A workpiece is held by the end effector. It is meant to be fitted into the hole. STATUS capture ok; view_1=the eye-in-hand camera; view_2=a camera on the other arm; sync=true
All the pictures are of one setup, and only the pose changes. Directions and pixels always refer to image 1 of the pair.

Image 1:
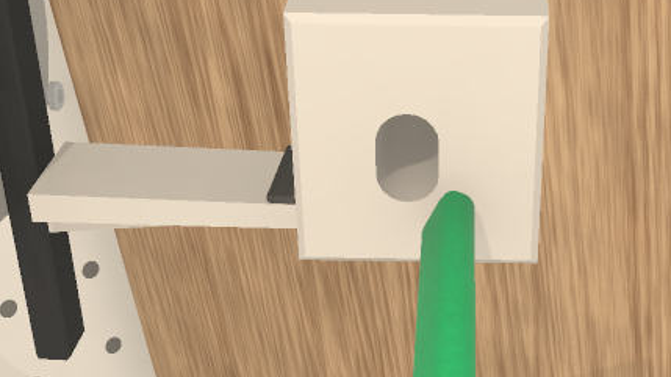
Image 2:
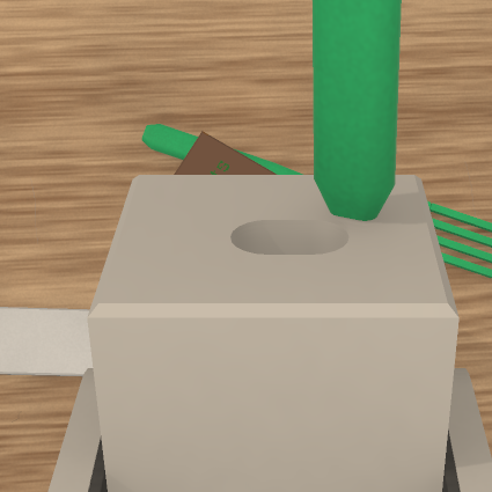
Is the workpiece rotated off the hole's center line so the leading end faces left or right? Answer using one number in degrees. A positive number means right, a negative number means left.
-0.3
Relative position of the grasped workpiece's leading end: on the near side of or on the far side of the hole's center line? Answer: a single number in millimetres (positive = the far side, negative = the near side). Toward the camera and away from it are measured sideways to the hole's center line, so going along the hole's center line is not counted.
+7
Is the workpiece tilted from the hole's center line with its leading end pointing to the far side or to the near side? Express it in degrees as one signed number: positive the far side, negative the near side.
+1.1

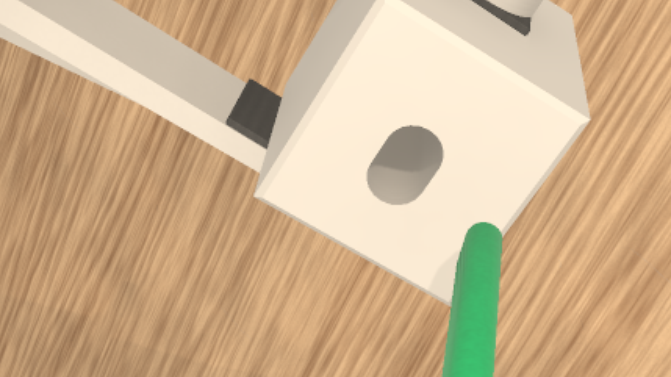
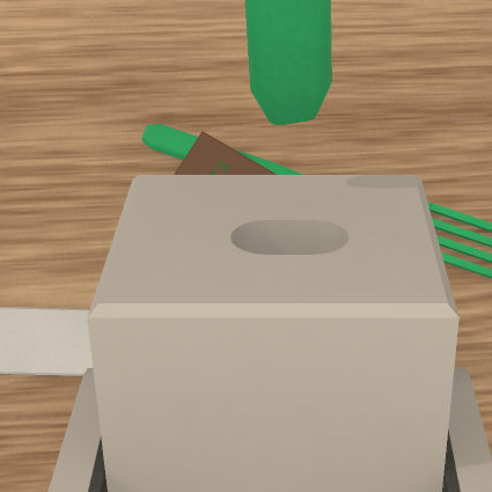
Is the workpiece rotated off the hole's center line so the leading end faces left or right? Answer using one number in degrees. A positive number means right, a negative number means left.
+2.8
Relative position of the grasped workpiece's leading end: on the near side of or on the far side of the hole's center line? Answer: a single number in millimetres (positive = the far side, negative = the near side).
+7
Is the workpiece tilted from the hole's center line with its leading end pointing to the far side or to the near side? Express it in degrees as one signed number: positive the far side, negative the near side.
+4.1

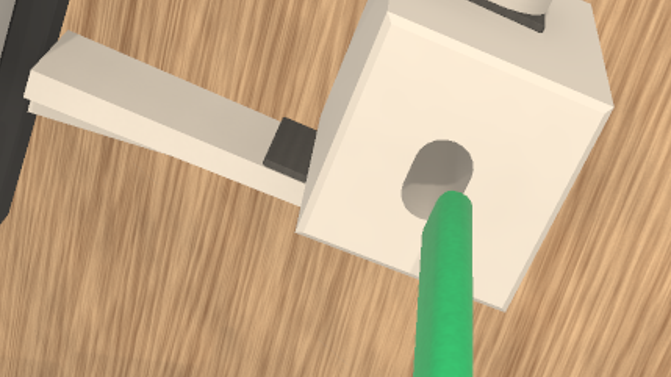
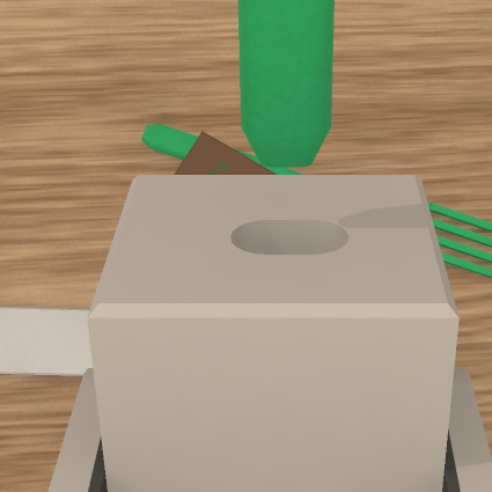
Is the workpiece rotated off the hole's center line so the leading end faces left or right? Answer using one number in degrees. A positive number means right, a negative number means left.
+0.2
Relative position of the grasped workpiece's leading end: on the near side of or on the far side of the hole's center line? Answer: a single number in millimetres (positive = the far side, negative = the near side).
0
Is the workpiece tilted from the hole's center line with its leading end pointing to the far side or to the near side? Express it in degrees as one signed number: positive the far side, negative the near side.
-0.1

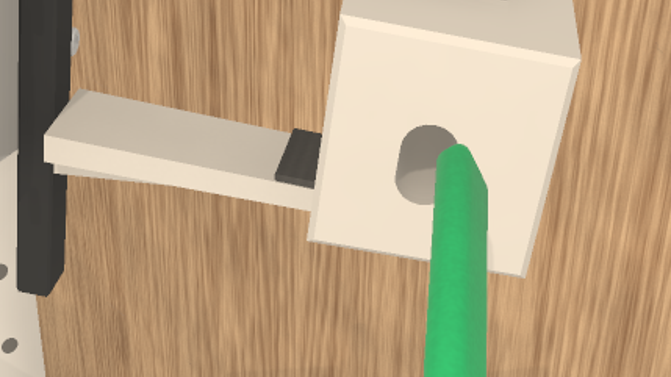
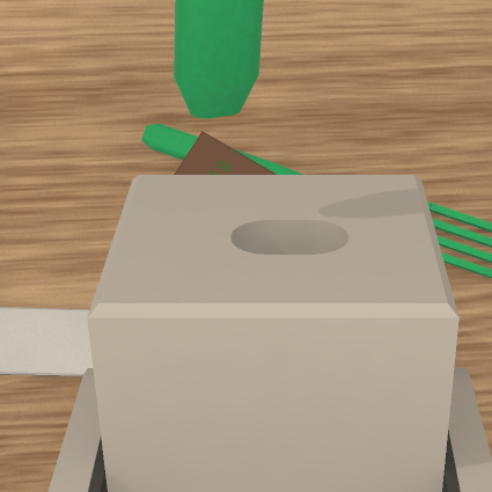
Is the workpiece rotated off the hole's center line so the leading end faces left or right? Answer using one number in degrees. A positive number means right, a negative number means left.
+0.2
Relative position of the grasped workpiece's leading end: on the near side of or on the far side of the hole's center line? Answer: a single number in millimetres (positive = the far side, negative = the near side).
-7
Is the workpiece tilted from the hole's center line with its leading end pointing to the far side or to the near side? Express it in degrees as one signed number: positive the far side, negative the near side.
-4.4

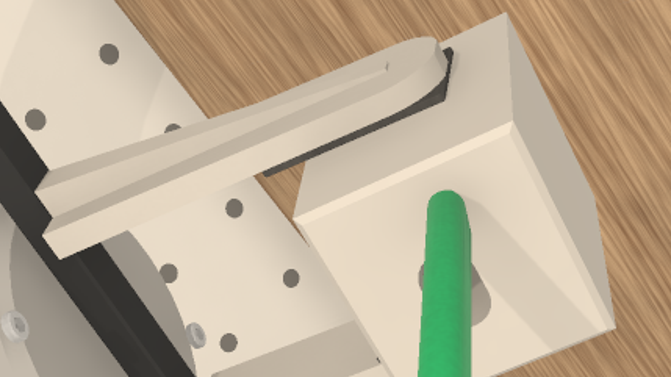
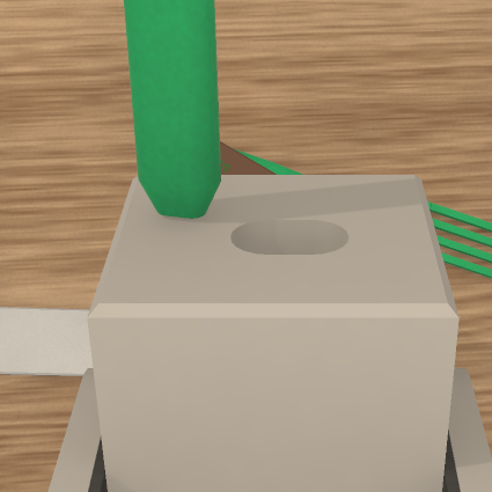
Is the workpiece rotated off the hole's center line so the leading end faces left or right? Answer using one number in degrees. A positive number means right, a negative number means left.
0.0
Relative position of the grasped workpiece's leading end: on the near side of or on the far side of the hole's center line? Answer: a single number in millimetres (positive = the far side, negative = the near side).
-13
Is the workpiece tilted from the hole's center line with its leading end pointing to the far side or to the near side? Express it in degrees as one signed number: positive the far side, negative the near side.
0.0
